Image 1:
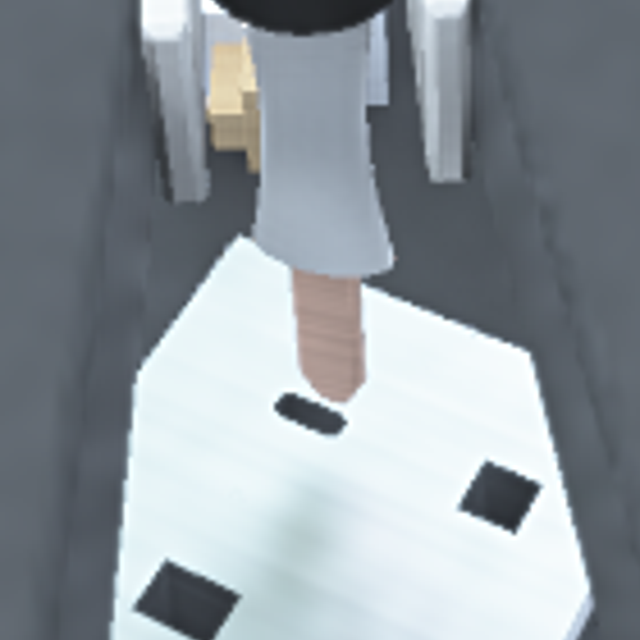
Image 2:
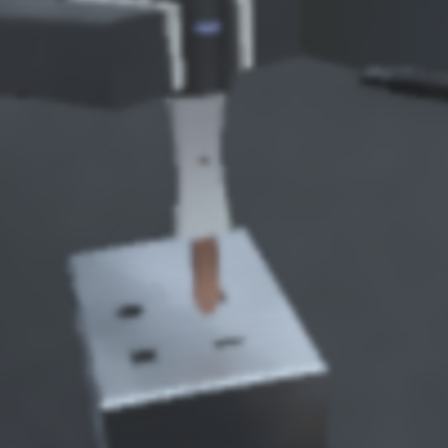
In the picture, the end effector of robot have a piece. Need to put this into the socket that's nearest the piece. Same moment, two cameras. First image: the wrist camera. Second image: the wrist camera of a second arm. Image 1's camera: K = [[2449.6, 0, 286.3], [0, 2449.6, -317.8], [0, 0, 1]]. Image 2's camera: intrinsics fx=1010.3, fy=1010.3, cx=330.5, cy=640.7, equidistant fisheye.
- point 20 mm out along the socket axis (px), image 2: (223, 213)
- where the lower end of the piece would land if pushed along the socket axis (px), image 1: (338, 446)

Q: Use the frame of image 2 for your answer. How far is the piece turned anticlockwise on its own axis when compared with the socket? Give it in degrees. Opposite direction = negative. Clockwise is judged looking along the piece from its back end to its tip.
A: 12
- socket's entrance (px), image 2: (229, 341)
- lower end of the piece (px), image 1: (334, 398)
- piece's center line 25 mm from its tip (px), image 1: (310, 87)
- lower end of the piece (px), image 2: (208, 313)

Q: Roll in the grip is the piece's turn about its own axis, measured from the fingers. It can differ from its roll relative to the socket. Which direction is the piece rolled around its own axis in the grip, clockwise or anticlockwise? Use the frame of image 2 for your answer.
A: clockwise
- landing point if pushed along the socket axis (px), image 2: (210, 340)
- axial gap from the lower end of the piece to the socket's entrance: 4 mm

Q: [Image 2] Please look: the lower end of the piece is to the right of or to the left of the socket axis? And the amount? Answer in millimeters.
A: left, 3 mm
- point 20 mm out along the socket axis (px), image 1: (290, 181)
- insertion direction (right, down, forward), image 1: [0.06, 0.81, 0.59]
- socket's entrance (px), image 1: (310, 414)

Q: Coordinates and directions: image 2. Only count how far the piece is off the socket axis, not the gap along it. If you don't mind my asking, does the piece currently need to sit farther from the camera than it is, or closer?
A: closer

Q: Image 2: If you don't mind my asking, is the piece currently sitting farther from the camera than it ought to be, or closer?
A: farther
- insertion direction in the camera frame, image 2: [-0.01, 0.68, 0.74]
